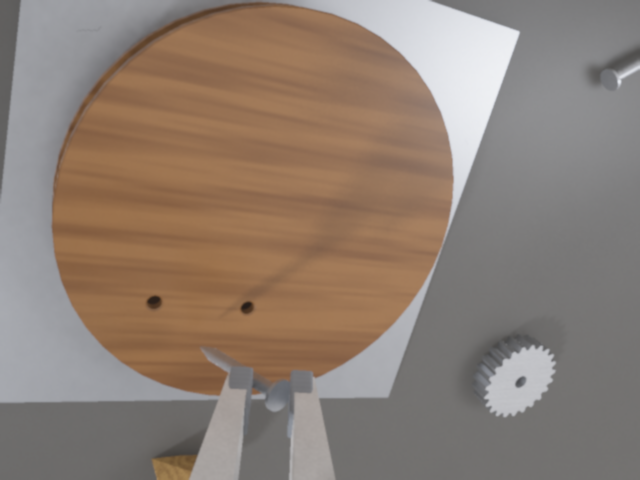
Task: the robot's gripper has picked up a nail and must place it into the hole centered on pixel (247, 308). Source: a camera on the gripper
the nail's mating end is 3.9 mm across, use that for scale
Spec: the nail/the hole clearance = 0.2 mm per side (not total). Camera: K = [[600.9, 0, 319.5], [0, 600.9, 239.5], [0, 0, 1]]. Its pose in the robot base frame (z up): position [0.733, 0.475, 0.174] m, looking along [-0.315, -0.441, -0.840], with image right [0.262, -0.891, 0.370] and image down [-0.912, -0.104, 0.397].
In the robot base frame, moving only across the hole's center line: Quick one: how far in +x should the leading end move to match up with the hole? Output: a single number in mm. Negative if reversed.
10.2
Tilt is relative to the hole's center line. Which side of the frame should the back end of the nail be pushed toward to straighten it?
Left
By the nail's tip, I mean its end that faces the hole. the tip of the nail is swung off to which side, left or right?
left
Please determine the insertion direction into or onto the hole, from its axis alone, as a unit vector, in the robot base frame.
[0.00, 0.00, -1.00]
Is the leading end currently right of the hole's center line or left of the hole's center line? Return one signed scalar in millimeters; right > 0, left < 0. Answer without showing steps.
-17.3
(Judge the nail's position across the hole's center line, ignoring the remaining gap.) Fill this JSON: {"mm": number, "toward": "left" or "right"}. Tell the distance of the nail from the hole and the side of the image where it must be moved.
{"mm": 17.3, "toward": "right"}
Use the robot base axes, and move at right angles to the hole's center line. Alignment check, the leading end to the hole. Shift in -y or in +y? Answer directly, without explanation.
-y
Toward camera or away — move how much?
1.0 mm toward the camera.
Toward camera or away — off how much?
1.0 mm away from the camera.
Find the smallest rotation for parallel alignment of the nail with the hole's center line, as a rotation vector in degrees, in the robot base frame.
[-23, -9, 0]
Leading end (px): (200, 346)
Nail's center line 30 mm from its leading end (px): (269, 389)
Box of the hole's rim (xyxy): [241, 302, 254, 314]
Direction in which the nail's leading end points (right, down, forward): [-0.72, -0.25, 0.64]
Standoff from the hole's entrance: 6.2 mm
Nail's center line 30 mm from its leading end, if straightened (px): (224, 412)
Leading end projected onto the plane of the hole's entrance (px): (196, 335)
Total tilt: 25°
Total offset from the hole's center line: 17.3 mm
